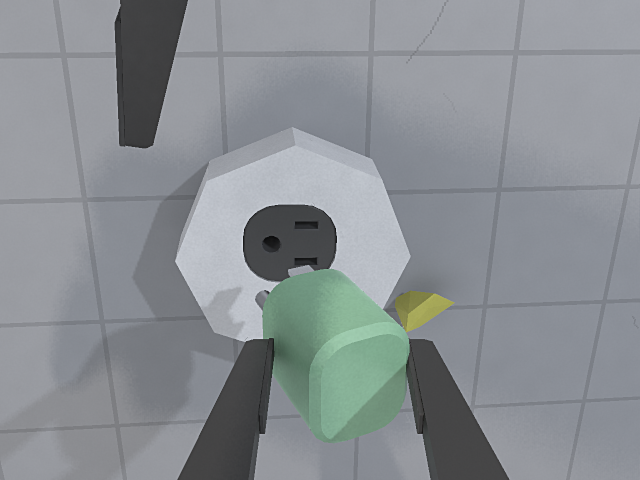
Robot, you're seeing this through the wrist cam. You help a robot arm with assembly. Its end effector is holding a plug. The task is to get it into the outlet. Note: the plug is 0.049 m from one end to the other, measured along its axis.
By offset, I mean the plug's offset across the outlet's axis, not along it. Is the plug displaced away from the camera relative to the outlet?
Yes
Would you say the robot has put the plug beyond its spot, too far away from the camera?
Yes
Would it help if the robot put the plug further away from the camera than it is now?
No
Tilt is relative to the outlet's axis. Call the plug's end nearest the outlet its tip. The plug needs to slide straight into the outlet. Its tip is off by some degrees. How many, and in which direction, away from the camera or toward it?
1.9 degrees, toward the camera.
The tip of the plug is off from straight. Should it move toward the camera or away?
away
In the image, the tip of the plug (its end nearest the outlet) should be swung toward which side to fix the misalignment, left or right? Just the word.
right
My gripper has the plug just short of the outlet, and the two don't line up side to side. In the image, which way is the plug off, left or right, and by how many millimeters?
Left, 3.8 mm
